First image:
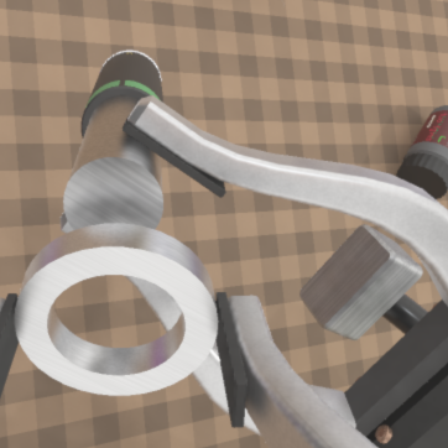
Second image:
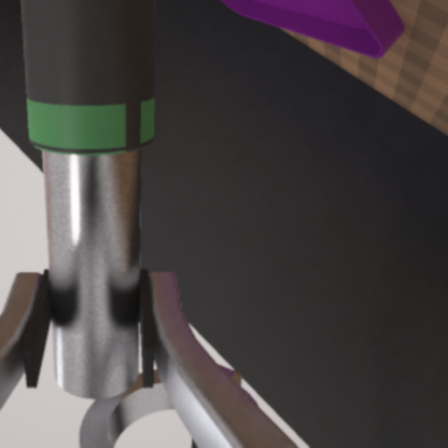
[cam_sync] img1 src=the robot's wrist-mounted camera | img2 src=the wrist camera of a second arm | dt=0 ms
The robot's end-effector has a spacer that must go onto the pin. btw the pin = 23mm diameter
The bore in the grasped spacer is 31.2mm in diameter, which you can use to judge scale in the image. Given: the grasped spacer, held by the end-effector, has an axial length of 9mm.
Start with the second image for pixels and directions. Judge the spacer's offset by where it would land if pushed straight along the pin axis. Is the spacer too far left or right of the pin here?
right
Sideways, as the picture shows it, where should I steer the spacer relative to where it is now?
Further left
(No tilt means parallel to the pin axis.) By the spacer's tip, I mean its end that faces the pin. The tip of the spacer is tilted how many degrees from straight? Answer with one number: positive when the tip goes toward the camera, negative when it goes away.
-4.9°
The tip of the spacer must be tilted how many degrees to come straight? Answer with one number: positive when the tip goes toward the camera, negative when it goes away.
+4.9°
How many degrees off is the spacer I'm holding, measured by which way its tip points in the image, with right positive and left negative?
-7.7°
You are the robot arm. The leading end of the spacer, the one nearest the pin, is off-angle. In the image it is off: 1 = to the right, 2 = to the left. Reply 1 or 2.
2
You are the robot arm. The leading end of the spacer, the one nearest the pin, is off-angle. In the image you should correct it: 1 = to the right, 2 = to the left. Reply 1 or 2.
1
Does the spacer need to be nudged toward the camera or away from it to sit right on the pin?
Away from it
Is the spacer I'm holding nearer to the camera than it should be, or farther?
It's nearer than it should be.
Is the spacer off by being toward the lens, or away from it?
Toward the lens, 13.4 mm.
